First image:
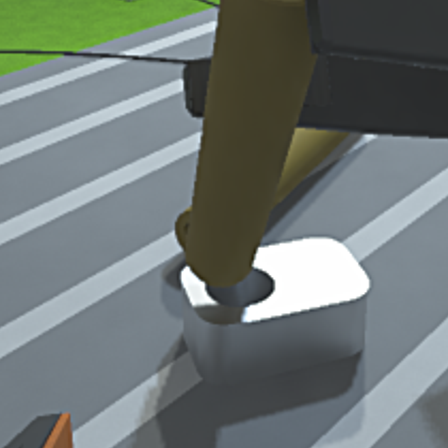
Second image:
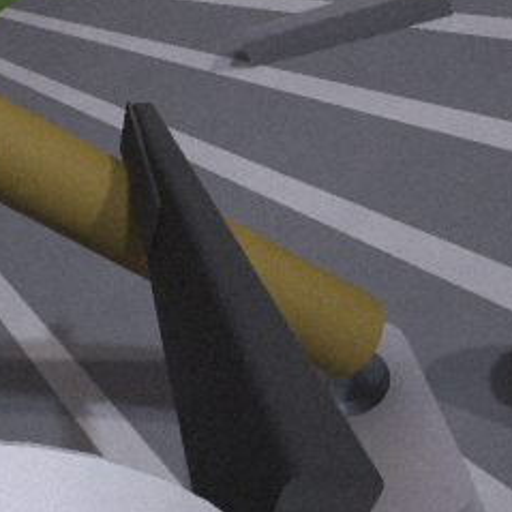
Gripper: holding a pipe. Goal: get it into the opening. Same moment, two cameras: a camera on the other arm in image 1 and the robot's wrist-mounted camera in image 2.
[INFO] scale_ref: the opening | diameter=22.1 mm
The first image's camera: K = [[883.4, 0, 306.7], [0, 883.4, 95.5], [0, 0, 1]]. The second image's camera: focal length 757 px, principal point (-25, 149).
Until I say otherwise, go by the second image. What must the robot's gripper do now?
Swing the pipe's tail end 33° right and 6° towards the camera, pivoting on its tip. Shift the pipe 6.4 mm left and 4.1 mm towards the camera. Then guide it straight in.
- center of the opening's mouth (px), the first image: (240, 285)
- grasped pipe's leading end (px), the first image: (220, 253)
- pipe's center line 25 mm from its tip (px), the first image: (228, 217)
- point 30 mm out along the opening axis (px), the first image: (240, 200)
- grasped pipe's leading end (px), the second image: (349, 334)
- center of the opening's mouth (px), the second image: (340, 379)
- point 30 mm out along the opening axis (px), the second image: (297, 293)
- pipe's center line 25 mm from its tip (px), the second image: (260, 287)
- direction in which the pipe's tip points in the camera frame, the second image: [0.88, 0.47, 0.08]
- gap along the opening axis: 8.7 mm
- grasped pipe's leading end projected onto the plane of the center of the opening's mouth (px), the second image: (360, 358)
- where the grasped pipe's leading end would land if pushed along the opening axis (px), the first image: (220, 277)

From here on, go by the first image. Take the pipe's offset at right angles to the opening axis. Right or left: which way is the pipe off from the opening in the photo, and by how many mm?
Left, 6.1 mm

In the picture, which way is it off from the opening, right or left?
left
